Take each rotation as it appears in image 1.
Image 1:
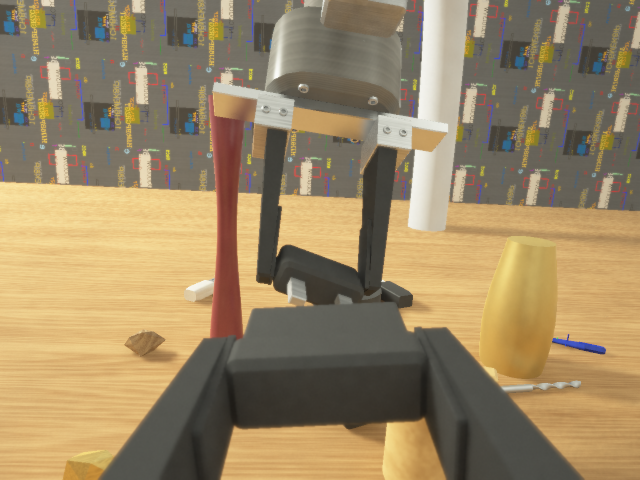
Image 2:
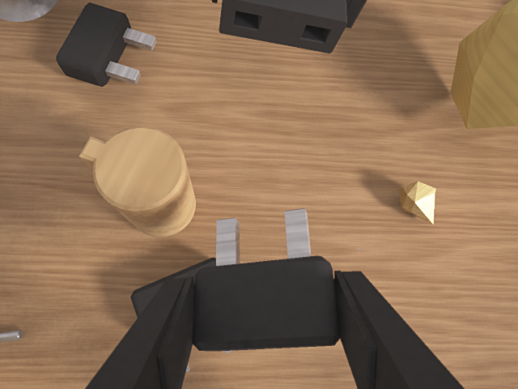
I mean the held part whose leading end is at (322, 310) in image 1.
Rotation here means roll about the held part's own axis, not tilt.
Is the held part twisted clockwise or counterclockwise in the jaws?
Clockwise

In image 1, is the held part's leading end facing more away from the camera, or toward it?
Toward
